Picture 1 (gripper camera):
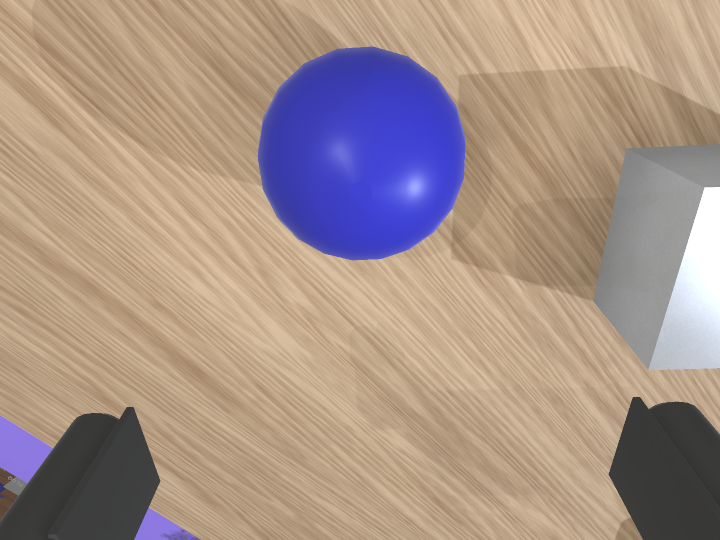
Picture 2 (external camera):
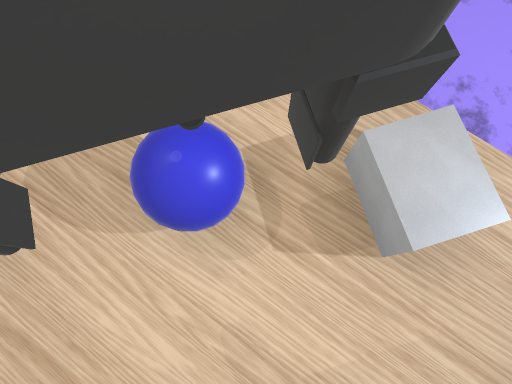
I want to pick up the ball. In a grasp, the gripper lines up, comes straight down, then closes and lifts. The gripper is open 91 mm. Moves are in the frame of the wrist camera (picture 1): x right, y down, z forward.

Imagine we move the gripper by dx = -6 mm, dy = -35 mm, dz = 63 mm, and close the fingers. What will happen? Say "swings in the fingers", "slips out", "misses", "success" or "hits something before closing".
slips out
